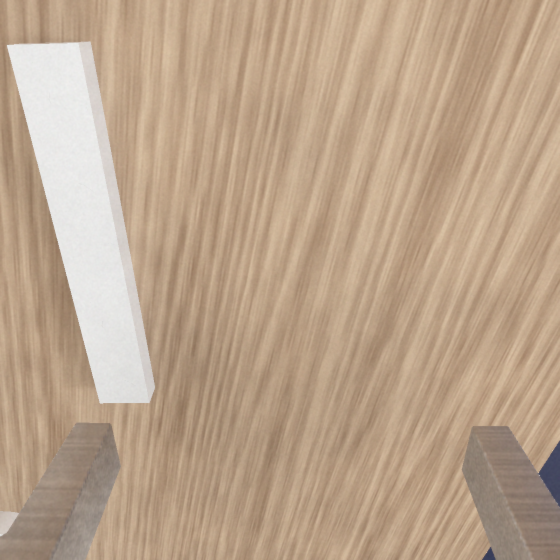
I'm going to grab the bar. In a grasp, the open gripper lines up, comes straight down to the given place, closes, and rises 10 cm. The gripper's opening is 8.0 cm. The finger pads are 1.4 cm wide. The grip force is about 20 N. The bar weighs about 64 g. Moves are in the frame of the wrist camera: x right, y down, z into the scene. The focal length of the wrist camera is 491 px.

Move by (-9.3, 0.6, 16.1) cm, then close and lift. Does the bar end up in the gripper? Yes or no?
Yes

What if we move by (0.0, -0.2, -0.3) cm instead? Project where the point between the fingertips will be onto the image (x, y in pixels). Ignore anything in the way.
(290, 442)

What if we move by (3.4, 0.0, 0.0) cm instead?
(439, 447)

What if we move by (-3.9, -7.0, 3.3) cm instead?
(156, 171)

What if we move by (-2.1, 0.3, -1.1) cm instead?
(187, 478)
